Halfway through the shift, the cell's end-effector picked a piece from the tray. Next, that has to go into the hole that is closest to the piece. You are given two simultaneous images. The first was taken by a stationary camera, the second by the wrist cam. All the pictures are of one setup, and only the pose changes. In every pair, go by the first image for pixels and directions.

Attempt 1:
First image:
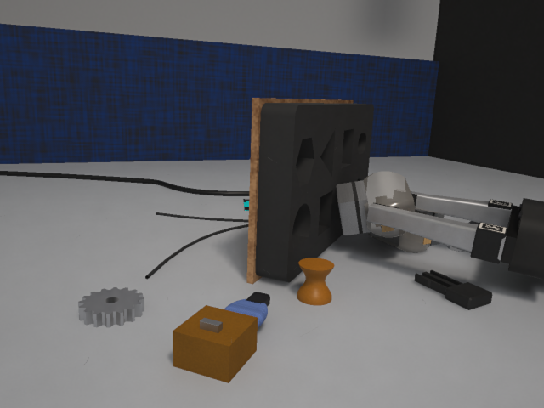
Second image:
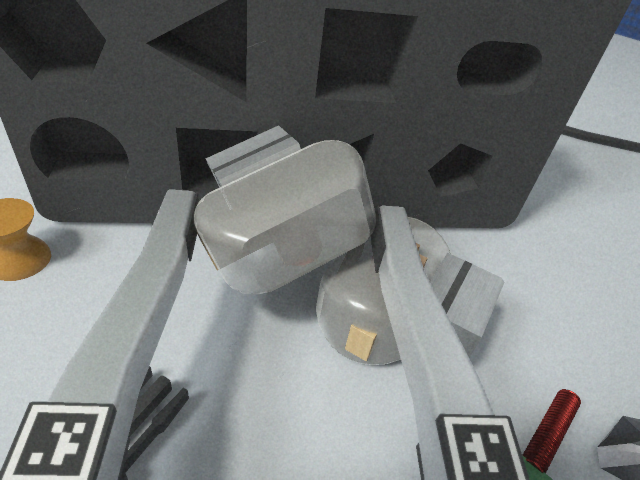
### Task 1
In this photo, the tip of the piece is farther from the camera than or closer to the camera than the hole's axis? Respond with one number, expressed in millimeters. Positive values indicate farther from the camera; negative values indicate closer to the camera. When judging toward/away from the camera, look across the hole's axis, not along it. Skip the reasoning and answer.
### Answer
14.3

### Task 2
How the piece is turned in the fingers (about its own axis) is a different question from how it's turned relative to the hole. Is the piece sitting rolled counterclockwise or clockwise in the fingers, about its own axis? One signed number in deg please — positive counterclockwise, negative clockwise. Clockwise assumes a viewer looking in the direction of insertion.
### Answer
23

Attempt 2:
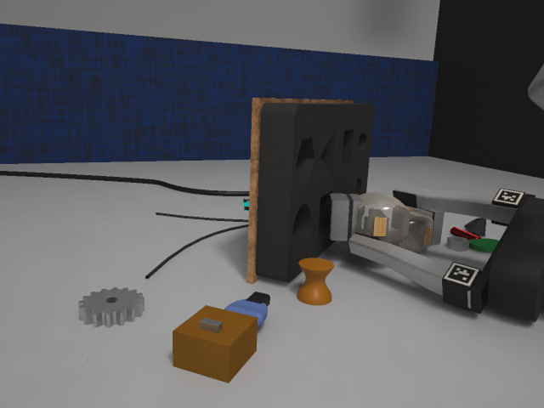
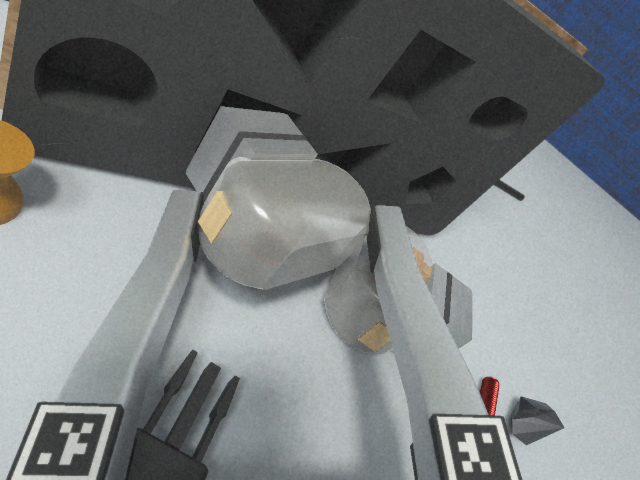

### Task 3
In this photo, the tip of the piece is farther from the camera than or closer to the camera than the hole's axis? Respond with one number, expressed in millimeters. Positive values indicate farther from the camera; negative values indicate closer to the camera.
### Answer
-5.8

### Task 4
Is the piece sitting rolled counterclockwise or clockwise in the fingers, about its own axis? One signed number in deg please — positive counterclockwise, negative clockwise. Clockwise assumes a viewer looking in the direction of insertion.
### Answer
-33
